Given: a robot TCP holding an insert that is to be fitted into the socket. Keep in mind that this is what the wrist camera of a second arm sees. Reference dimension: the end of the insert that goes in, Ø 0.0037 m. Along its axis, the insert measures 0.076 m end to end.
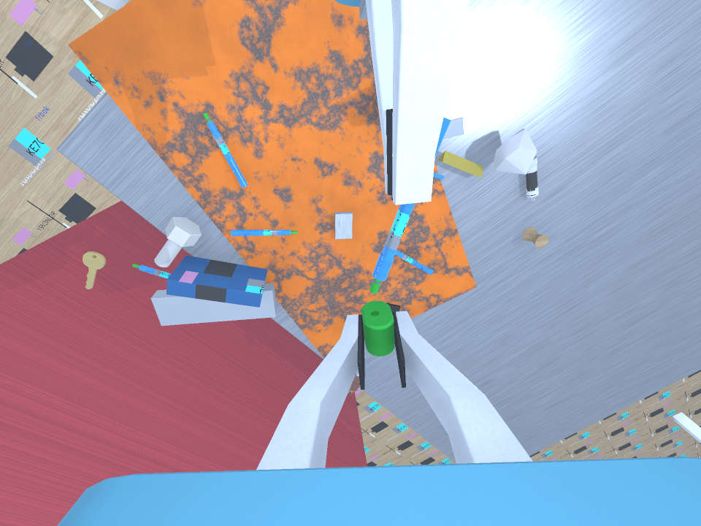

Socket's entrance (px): (374, 313)
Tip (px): (373, 291)
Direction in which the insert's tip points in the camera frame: [-0.29, 0.87, 0.40]
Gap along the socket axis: 4.6 mm
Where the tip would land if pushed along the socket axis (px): (374, 299)
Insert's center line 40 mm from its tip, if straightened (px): (367, 208)
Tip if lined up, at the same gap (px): (374, 304)
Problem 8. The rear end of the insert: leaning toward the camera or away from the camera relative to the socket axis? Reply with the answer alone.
Away
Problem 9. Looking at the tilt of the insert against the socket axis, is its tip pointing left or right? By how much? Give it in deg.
Left, 23°
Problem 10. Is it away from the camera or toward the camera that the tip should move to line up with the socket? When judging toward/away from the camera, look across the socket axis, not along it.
Toward
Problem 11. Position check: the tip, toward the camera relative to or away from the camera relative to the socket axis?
Away
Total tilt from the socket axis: 23°
